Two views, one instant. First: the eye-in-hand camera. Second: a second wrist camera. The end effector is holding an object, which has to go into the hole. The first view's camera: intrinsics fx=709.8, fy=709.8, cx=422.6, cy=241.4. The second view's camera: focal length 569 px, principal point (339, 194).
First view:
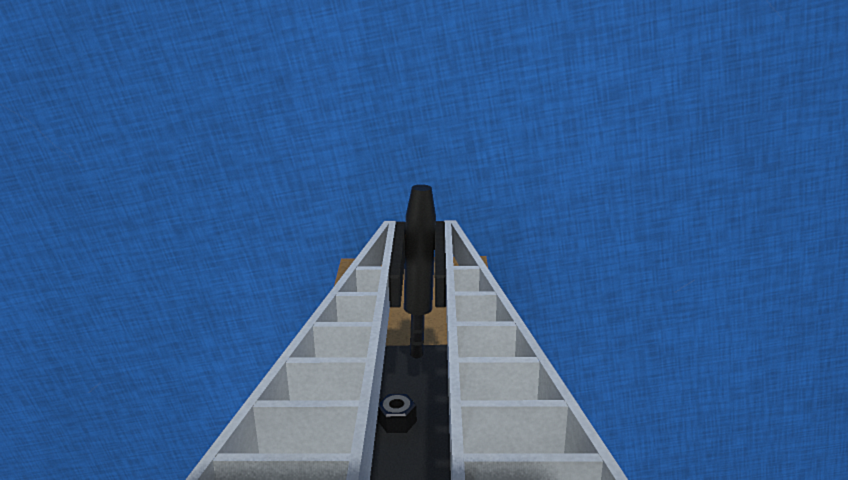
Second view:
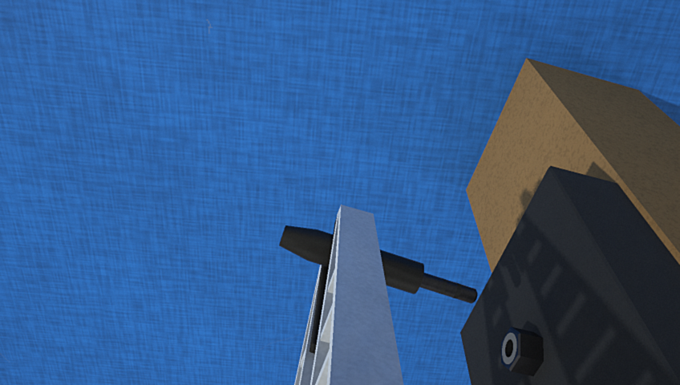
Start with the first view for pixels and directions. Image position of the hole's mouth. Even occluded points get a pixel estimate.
(396, 403)
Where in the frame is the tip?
(416, 355)
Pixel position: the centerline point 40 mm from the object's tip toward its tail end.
(421, 211)
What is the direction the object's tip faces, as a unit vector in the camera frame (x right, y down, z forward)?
[-0.03, 0.92, 0.39]
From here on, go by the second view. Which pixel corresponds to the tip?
(475, 296)
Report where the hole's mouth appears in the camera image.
(509, 348)
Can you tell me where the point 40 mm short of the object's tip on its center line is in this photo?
(308, 243)
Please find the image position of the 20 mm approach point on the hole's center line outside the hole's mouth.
(423, 329)
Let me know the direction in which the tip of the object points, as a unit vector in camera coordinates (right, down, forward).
[0.94, 0.31, 0.10]
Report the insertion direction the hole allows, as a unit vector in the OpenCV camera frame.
[0.96, 0.24, 0.11]
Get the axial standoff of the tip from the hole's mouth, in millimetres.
9 mm
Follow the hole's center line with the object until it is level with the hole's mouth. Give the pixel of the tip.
(510, 304)
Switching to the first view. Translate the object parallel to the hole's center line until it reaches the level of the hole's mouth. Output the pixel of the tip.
(417, 382)
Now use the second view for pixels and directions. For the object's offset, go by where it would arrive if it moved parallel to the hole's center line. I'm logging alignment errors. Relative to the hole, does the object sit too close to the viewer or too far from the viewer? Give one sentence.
It sits too far from the viewer.
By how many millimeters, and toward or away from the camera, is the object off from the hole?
3 mm away from the camera.
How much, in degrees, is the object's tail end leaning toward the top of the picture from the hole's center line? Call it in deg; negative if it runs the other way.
4.4
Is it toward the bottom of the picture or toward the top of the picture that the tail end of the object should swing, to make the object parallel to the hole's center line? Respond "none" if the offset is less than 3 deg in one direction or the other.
down
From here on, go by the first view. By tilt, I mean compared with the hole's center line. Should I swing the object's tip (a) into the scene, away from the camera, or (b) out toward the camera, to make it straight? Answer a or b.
a
